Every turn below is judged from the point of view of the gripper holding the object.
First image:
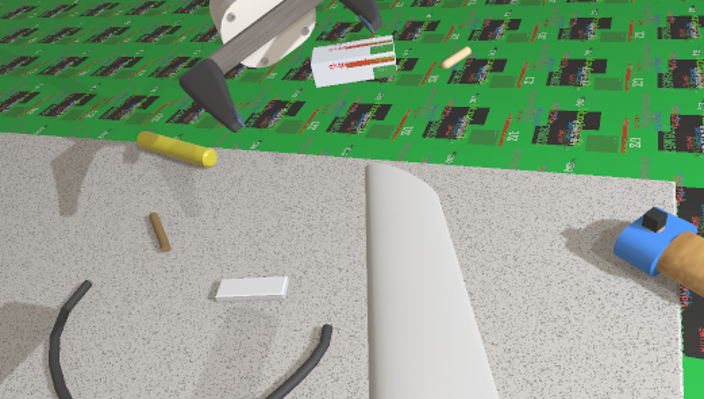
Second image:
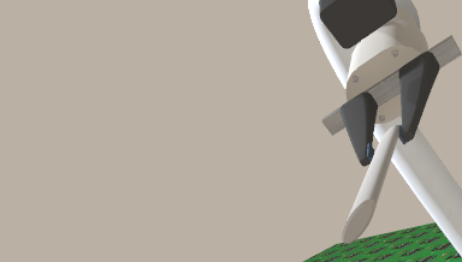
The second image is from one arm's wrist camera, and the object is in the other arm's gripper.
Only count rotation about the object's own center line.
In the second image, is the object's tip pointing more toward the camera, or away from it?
toward
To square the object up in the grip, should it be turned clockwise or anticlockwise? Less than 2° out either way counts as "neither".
anticlockwise
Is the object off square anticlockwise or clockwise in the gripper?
clockwise
